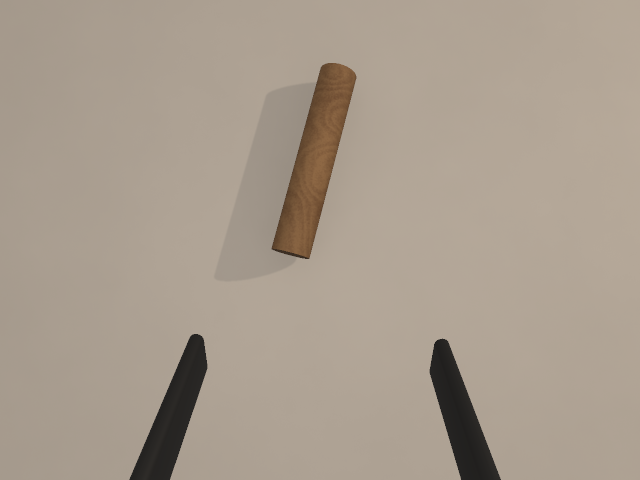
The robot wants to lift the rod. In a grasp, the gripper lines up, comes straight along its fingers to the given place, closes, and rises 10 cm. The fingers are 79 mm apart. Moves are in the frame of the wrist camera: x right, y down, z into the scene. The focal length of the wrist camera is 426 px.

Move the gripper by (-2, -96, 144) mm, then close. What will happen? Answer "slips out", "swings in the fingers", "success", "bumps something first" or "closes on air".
success

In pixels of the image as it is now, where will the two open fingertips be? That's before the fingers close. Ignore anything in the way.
(259, 157) and (374, 159)

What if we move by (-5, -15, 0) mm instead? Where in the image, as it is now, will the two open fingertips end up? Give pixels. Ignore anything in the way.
(192, 309) and (417, 313)

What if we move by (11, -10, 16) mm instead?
(246, 315) and (448, 319)

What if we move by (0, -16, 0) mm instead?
(206, 305) and (431, 309)

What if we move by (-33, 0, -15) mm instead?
(90, 363) and (339, 368)
